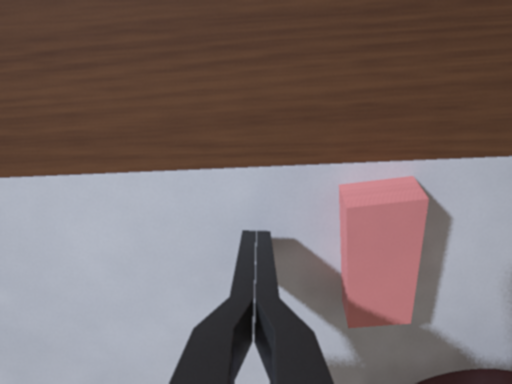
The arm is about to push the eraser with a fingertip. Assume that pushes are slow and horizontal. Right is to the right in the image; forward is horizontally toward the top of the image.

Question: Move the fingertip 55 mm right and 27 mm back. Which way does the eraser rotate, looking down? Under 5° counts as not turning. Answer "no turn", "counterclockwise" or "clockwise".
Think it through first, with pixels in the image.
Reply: The push goes from (255, 253) to (403, 307).
In the image, it goes mostly right.
The center of mass is at (377, 259).
The push's line passes below the center of mass.
Pushing right, below the center of mass, turns it counterclockwise.
Answer: counterclockwise
